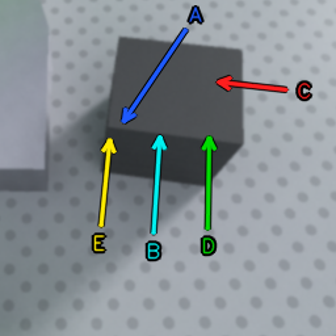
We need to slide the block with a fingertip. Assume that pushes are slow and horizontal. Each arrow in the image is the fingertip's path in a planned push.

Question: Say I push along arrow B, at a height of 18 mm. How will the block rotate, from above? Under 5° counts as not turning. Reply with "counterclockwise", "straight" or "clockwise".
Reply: straight
